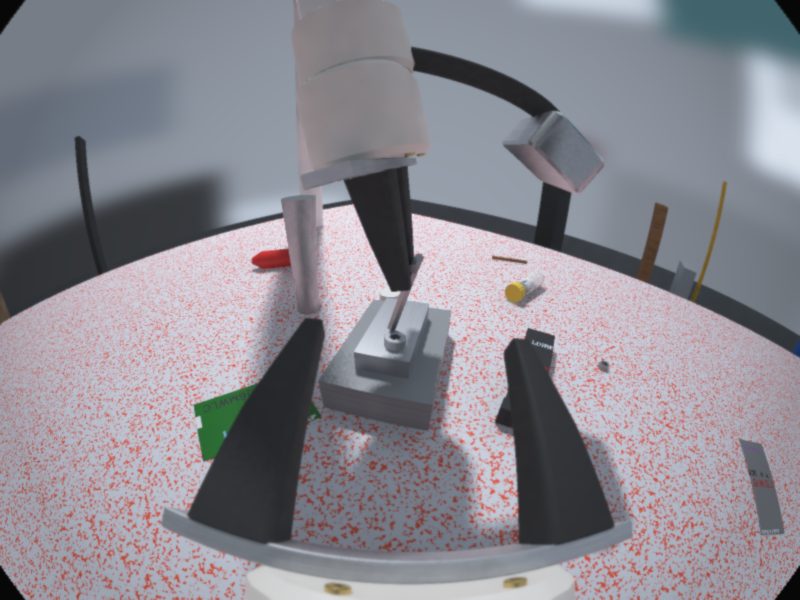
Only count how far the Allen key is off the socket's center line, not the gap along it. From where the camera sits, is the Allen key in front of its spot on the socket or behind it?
behind
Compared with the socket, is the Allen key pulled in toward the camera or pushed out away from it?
Pushed out
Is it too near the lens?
No
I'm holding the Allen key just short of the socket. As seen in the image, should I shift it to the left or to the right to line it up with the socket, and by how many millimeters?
To the right, 2 mm
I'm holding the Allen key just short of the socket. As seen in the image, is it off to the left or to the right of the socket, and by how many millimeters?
To the left, 2 mm
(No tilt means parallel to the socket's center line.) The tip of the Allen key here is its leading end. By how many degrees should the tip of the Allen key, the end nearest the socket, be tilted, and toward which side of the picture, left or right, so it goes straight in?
16° to the right
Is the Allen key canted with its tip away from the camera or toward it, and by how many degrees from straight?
Tip away from the camera, 4°
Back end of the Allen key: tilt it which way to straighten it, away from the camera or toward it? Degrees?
Away from the camera, 4°
